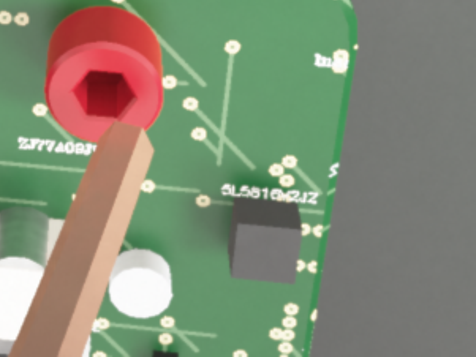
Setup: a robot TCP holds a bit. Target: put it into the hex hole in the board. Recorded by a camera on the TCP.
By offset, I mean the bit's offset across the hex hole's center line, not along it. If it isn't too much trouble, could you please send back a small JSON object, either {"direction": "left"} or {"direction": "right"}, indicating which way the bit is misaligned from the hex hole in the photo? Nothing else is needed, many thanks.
{"direction": "right"}
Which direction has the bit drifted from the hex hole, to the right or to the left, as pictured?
It has drifted to the right.
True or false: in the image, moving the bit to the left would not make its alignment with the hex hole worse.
True
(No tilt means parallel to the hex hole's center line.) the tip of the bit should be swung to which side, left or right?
left
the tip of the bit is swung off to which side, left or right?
right
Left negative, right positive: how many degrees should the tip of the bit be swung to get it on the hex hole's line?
-13.0°
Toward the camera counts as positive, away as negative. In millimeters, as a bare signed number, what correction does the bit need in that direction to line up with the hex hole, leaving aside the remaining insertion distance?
1.7
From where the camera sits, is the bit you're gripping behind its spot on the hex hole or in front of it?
Behind
